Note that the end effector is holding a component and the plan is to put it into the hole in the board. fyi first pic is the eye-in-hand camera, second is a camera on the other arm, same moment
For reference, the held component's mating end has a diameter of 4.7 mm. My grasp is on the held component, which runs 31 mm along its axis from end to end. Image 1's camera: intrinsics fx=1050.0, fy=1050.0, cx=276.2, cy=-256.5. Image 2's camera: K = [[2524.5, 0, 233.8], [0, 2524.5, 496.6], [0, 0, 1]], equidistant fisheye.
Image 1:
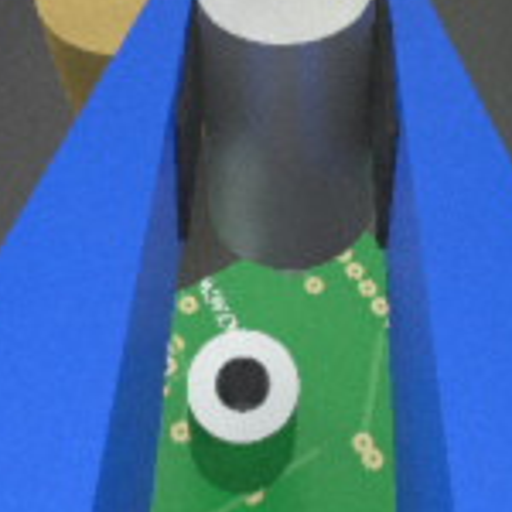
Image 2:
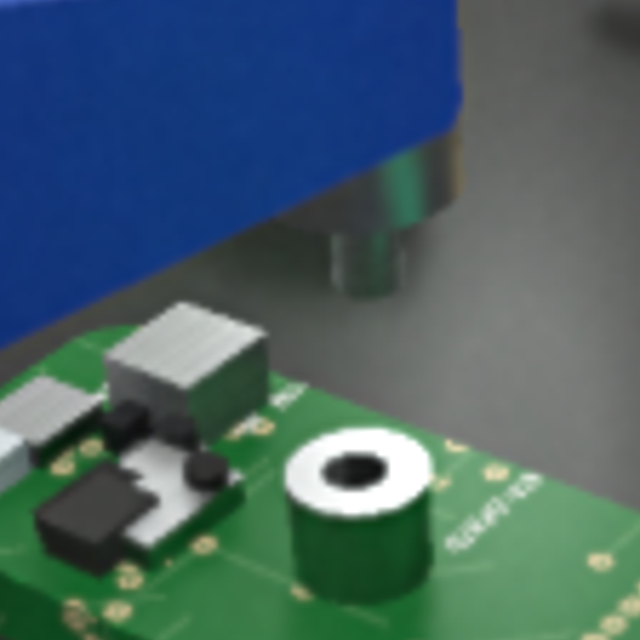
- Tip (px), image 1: [292, 253]
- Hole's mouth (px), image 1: [242, 383]
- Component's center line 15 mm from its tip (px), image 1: [288, 131]
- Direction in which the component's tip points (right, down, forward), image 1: [0.03, 0.88, 0.47]
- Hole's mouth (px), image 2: [356, 470]
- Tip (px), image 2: [370, 284]
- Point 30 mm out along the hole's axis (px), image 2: [328, 106]
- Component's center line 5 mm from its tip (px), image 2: [364, 219]
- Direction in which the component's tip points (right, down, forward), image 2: [0.11, 0.83, 0.54]
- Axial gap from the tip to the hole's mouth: 18 mm
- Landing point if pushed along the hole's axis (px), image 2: [385, 499]
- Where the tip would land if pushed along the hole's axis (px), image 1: [287, 378]
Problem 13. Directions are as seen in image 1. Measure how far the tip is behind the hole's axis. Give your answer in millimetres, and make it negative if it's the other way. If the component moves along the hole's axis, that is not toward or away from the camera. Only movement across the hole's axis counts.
1
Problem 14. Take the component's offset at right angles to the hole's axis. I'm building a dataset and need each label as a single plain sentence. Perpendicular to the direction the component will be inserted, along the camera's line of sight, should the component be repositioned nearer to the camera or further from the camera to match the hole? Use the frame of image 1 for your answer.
It should be repositioned nearer to the camera.
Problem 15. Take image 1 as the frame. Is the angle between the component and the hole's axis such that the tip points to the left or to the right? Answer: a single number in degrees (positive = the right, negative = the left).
3
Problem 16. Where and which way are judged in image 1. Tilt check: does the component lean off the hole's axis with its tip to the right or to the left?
Right
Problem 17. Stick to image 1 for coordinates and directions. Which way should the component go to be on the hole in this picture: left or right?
left
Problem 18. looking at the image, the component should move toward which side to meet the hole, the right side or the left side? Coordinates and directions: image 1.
the left side
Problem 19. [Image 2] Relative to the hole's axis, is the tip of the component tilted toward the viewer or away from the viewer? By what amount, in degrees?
2° toward
